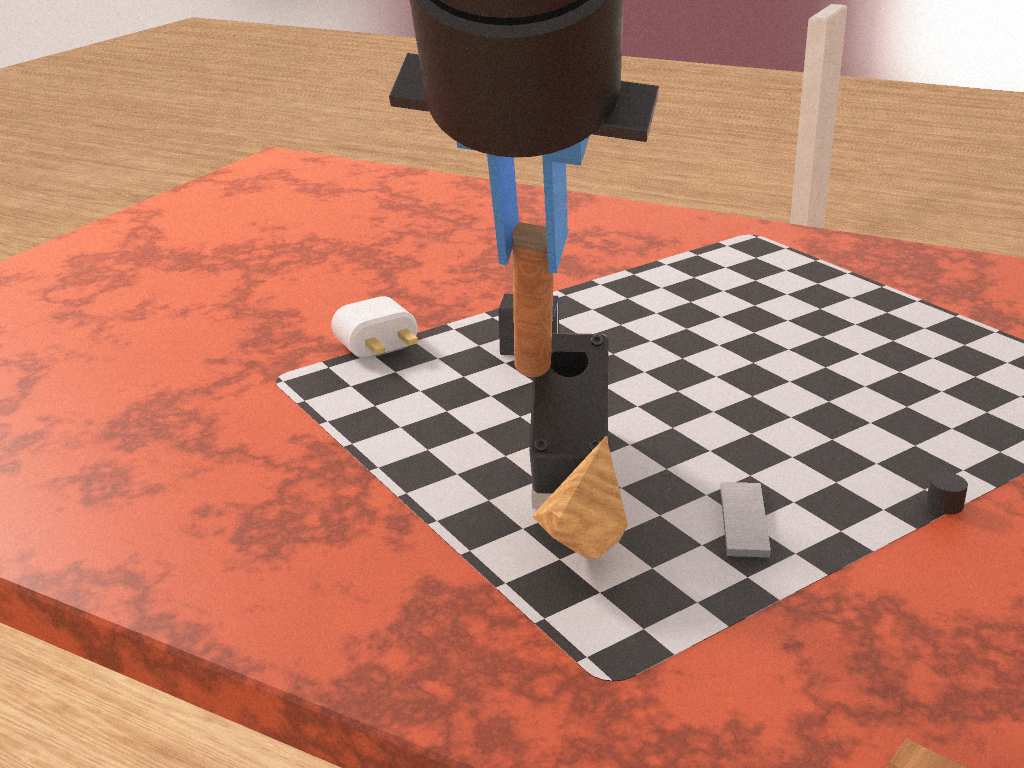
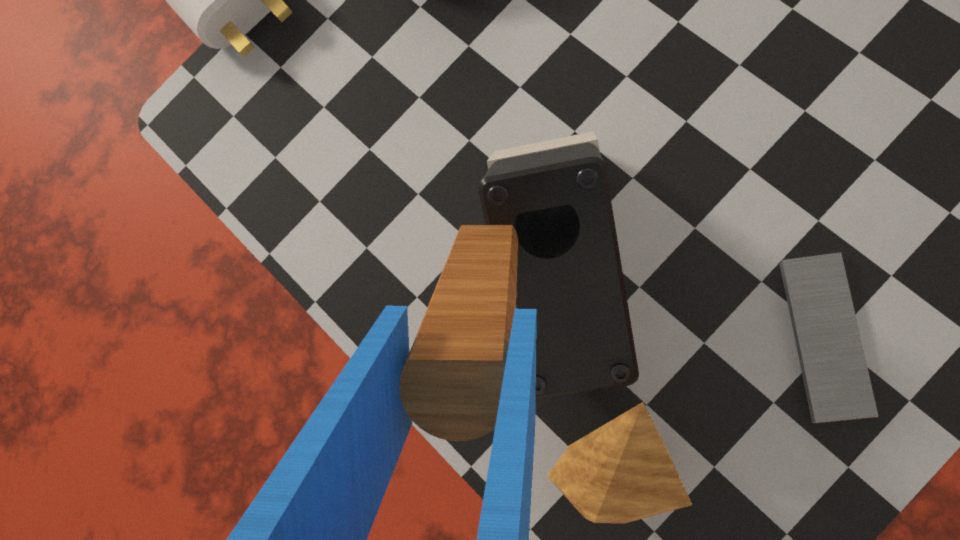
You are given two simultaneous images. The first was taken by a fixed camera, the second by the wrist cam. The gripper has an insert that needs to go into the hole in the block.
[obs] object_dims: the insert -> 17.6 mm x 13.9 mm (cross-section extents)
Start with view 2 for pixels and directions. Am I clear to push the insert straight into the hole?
No. Swing the insert's back end 3° to the left, pivoting on its tip. Turn it 11° anticlockwise, as seen from its back end. Move the insert 16.9 mm to the right and 4.6 mm toward the top of the picture. Then slide it straight in.
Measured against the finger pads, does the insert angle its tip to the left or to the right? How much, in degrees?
left, 3°
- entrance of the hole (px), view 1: (569, 361)
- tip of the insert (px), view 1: (532, 361)
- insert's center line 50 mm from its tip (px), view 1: (533, 300)
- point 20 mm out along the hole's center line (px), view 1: (568, 337)
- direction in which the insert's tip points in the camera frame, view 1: [0.01, 0.53, 0.84]
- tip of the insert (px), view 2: (487, 242)
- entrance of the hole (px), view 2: (547, 227)
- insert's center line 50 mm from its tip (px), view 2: (475, 297)
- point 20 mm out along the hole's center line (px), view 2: (545, 245)
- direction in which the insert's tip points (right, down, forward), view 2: [0.06, -0.28, 0.96]
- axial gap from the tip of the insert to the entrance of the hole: 0.6 mm
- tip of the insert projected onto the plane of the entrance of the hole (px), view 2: (487, 241)
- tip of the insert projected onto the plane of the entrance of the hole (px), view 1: (532, 362)
